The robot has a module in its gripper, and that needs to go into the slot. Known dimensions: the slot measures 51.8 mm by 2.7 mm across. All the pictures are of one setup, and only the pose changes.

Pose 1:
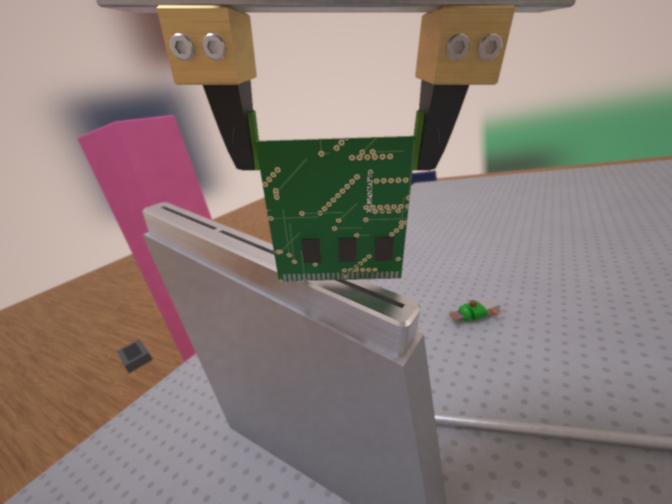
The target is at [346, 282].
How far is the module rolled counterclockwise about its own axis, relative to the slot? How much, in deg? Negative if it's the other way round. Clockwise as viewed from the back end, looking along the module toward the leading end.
34

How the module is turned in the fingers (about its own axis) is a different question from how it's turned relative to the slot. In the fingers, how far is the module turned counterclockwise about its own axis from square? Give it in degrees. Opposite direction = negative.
0

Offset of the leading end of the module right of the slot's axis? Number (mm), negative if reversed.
-3

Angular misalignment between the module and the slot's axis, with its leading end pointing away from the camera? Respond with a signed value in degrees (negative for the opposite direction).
4
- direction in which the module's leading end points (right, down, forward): [0.03, 0.82, 0.57]

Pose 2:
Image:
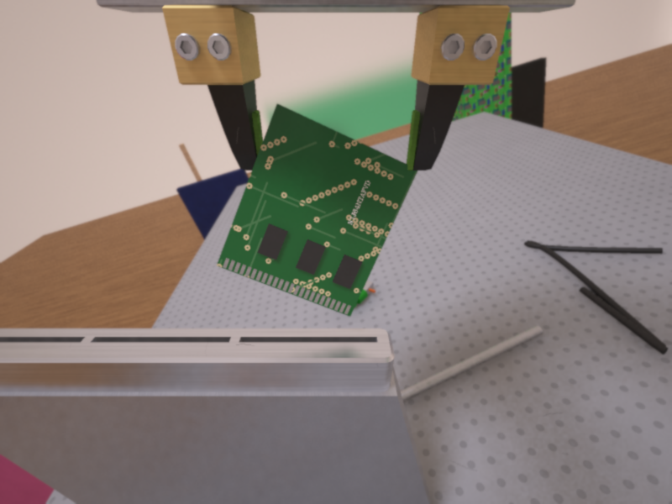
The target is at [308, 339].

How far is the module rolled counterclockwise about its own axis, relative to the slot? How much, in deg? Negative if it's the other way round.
0

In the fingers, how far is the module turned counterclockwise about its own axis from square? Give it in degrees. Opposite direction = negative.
4

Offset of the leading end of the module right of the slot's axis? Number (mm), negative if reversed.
-7

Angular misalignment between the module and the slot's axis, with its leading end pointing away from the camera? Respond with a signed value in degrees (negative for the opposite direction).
-17
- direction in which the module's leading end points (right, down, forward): [-0.40, 0.90, 0.17]

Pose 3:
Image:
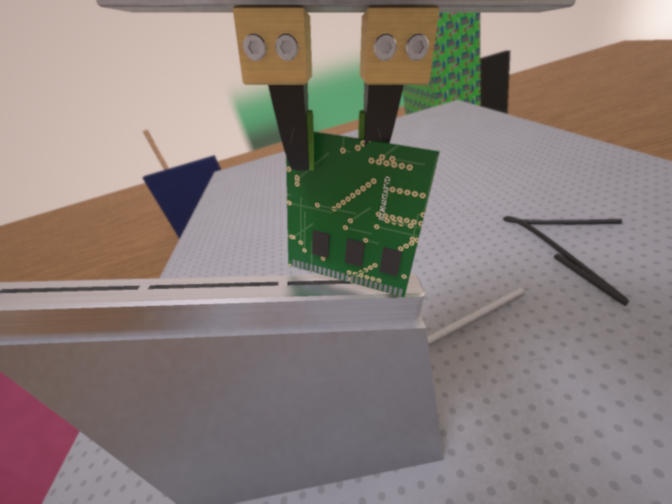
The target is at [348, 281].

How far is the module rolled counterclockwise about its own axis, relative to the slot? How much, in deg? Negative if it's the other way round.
-25

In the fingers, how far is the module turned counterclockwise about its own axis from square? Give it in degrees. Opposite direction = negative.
-20

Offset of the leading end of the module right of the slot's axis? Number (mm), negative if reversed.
-2

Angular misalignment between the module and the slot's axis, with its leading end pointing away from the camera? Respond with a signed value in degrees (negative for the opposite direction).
1
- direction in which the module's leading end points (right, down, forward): [-0.07, 0.83, 0.55]

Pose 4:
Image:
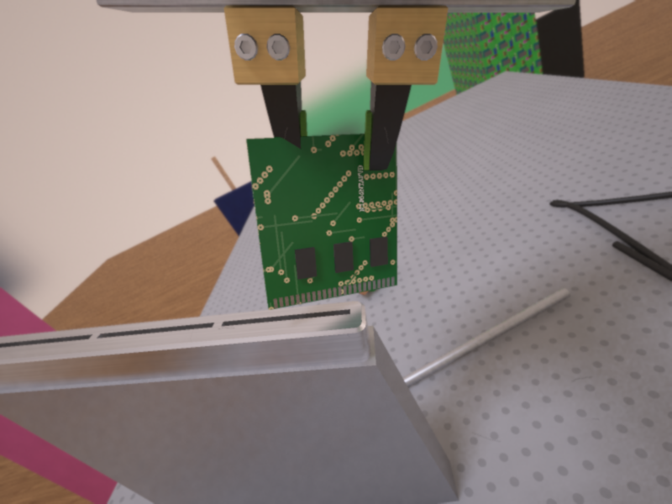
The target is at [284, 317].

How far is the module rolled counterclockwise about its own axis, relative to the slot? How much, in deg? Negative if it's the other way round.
22

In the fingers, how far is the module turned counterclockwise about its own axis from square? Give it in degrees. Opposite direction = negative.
18

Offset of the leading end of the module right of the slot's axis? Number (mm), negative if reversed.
21

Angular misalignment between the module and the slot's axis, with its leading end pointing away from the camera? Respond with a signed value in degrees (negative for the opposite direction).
-14
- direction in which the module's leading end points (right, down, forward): [0.06, 0.95, 0.29]

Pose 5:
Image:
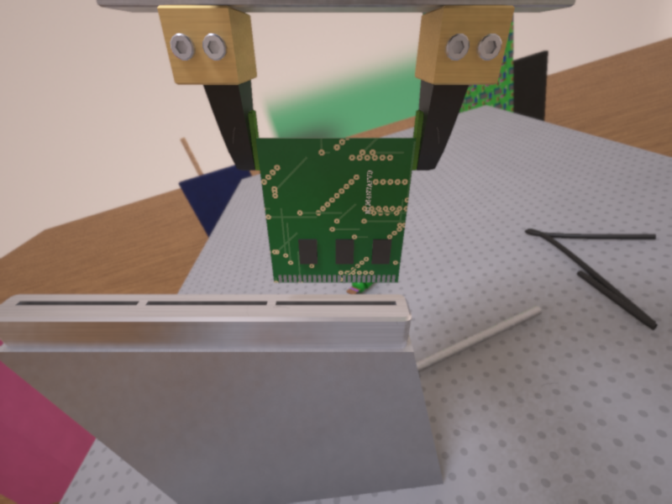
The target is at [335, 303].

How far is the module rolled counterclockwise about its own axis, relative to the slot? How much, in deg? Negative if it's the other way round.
0

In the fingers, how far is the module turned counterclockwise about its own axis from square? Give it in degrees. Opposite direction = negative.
0

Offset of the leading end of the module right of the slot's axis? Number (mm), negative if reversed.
0

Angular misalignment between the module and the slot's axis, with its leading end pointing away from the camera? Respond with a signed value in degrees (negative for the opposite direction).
0
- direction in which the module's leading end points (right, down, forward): [0.00, 0.85, 0.53]

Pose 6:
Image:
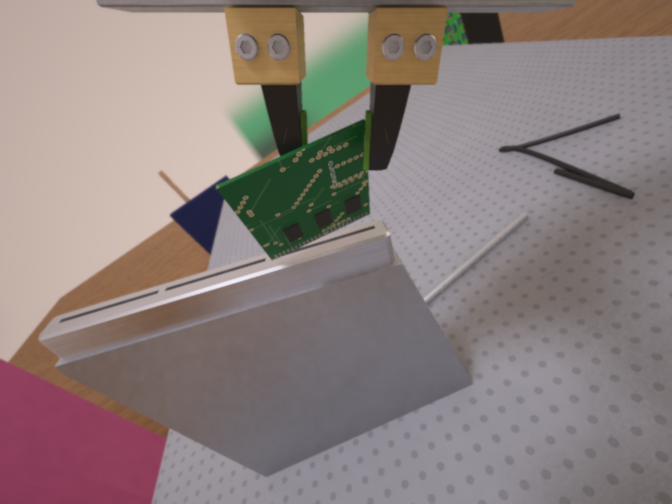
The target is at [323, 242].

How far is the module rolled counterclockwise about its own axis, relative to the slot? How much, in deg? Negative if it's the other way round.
11

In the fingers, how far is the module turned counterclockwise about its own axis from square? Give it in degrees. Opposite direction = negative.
25

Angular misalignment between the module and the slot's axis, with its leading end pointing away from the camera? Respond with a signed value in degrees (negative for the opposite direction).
31
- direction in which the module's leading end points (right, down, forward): [0.12, 0.40, 0.91]
